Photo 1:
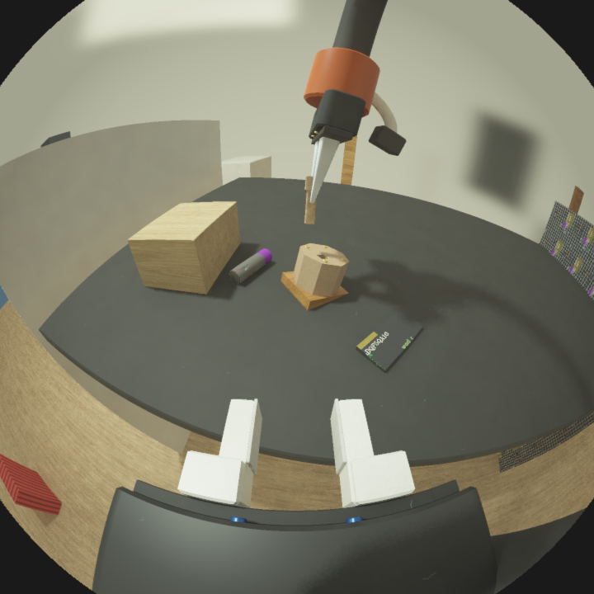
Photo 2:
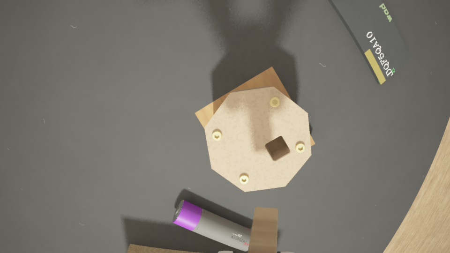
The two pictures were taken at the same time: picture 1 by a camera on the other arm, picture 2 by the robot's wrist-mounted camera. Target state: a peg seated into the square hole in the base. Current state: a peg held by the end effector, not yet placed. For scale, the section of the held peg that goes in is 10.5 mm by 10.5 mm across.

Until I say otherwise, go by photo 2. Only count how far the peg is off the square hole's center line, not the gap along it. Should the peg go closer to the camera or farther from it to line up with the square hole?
Closer
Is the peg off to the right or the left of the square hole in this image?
The left
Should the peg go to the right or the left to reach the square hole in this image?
The right
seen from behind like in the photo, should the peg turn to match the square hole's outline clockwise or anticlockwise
anticlockwise
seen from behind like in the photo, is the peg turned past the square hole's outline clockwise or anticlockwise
clockwise
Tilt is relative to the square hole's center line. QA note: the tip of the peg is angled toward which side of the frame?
Right
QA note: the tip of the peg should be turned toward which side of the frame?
Left
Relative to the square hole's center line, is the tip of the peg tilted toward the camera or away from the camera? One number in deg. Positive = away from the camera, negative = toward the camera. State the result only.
-7
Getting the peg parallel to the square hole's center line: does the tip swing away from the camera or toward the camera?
Away
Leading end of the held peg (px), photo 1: x=309, y=223
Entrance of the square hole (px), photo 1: x=322, y=256
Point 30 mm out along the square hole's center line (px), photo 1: x=330, y=232
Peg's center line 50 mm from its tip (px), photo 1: x=312, y=179
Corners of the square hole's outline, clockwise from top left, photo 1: x=316, y=254, x=323, y=254, x=329, y=258, x=322, y=259
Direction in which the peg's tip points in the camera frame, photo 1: [-0.06, 0.89, 0.45]
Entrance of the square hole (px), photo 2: x=277, y=148
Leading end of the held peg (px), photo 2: x=265, y=216
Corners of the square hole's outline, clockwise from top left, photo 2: x=264, y=145, x=281, y=135, x=291, y=151, x=273, y=161
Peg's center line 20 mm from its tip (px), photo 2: x=262, y=246
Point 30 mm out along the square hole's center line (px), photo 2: x=285, y=165
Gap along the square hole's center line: 33 mm
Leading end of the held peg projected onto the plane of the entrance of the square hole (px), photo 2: x=261, y=188
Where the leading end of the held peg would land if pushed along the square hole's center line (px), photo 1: x=302, y=249
